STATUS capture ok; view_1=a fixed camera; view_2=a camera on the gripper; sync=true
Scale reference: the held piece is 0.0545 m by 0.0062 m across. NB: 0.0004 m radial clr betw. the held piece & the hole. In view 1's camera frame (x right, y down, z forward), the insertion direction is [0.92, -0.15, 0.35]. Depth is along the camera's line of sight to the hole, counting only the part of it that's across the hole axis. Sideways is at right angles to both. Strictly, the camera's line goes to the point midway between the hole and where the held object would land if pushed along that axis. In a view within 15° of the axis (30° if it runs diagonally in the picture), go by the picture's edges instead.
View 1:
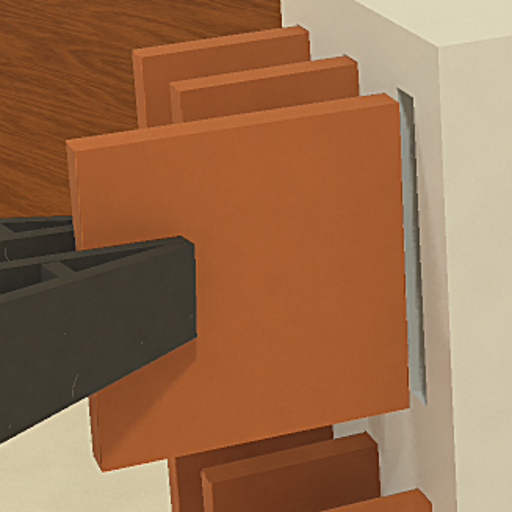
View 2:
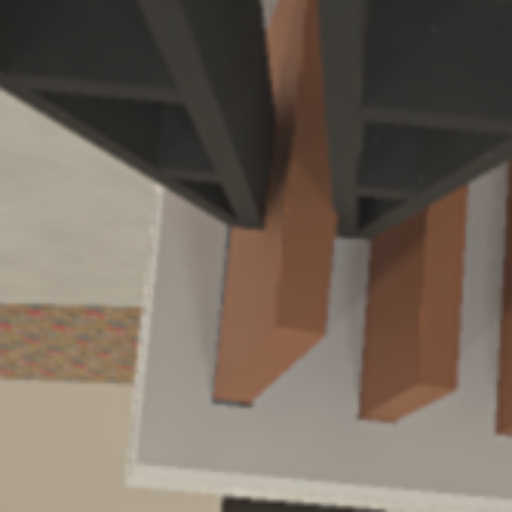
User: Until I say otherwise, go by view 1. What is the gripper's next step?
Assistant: It's lined up and straight, so guide it straight in.
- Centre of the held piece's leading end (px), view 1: (398, 252)
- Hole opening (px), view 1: (412, 249)
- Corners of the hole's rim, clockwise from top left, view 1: (397, 87), (413, 97), (427, 408), (411, 392)
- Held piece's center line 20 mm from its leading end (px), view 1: (285, 273)
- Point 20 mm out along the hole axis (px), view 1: (300, 271)
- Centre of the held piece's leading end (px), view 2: (248, 240)
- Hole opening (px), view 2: (246, 245)
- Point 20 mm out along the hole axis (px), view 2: (265, 205)
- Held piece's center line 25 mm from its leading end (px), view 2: (276, 189)
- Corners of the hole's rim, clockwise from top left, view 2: (240, 88), (279, 95), (252, 408), (211, 403)
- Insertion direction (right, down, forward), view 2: [-0.25, 0.14, 0.96]
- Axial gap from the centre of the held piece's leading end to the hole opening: 2.6 mm
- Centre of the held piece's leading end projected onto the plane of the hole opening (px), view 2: (246, 245)
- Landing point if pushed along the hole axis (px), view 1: (412, 249)
